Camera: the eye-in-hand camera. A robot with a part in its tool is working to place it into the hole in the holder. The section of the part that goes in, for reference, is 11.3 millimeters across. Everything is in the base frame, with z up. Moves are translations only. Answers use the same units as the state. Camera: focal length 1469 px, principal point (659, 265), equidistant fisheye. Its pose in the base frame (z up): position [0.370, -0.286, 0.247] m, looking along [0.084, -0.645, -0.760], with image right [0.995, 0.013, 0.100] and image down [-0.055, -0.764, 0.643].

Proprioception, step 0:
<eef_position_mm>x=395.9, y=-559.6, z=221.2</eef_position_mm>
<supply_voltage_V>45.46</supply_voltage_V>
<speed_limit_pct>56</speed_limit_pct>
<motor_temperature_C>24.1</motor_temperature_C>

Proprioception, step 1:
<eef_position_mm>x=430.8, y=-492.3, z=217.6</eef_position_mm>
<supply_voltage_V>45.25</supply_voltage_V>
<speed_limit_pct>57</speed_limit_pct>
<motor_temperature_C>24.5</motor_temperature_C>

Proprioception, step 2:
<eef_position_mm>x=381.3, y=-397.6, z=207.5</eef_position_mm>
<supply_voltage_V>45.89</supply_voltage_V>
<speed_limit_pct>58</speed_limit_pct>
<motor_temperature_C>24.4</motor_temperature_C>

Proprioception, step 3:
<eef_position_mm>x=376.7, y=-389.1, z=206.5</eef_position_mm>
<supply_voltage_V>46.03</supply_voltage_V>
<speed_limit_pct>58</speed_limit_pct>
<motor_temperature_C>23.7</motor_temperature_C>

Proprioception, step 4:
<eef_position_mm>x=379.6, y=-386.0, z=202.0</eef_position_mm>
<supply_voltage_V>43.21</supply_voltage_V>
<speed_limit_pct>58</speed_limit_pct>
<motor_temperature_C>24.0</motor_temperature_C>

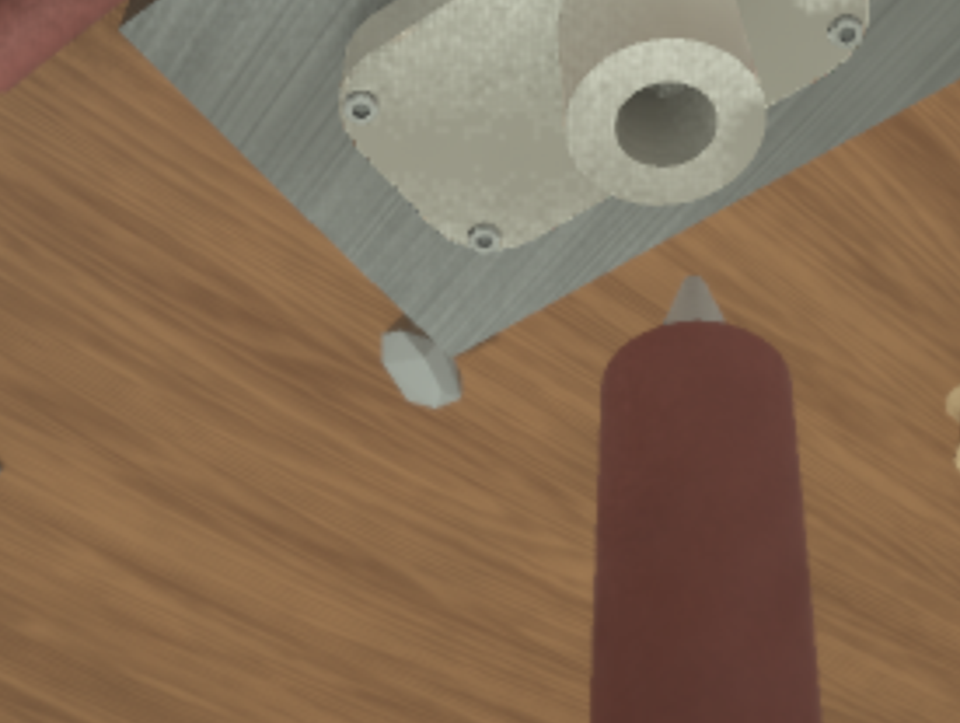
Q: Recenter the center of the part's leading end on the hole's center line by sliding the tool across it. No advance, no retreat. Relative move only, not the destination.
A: x=0.1, y=0.3, z=0.0
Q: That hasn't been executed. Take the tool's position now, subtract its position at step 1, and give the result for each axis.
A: x=-51.2, y=106.3, z=-15.6
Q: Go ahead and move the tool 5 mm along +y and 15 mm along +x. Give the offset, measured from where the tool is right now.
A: x=15.0, y=5.0, z=0.0
